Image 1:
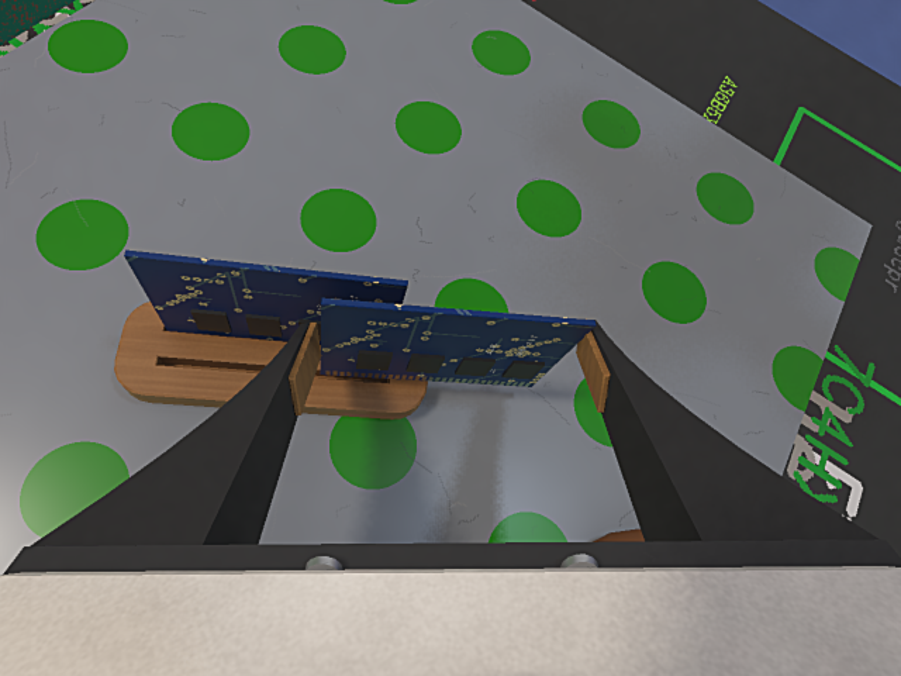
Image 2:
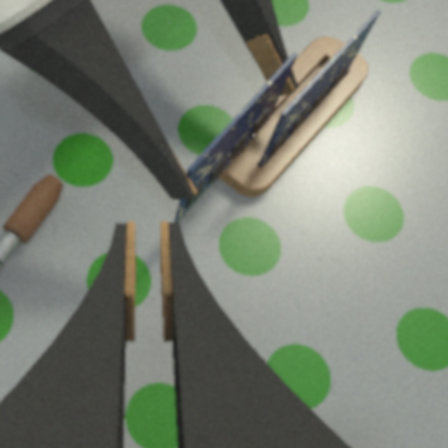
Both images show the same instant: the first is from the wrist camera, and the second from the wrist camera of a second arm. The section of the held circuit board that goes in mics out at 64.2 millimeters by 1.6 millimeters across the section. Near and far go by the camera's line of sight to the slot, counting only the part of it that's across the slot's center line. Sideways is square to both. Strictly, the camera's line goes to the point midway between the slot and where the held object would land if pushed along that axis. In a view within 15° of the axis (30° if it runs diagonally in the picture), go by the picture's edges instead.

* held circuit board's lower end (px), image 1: (429, 378)
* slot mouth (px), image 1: (276, 369)
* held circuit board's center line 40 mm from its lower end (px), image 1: (457, 324)
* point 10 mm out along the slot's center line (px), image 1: (274, 357)
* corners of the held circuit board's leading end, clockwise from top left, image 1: (324, 370), (527, 382), (527, 387), (324, 375)
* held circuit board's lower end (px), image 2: (223, 169)
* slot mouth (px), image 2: (285, 102)
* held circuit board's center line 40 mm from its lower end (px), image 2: (241, 119)
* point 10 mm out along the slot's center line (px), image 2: (290, 89)
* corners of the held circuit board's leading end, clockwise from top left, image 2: (265, 119), (268, 121), (178, 222), (175, 219)
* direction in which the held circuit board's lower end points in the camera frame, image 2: [-0.06, 0.37, 0.93]
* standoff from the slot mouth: 0.0013 m
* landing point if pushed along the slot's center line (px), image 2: (223, 170)
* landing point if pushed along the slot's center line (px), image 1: (428, 380)
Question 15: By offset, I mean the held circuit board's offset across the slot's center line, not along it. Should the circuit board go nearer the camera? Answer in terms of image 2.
No
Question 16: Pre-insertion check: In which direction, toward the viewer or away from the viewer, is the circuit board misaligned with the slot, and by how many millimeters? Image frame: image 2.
Toward the viewer, 42.5 mm
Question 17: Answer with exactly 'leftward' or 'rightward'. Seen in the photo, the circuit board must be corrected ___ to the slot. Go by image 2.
rightward
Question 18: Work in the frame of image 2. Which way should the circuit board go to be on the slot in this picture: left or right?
right
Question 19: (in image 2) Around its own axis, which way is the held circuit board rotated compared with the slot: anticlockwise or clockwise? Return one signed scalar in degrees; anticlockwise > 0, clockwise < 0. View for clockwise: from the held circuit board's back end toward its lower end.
1
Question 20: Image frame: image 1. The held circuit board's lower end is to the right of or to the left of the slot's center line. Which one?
right
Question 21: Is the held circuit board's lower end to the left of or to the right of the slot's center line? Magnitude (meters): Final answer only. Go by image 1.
right, 0.0443 m
